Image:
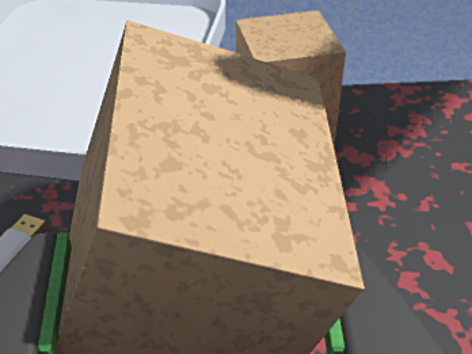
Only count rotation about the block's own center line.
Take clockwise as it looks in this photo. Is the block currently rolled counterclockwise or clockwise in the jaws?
clockwise
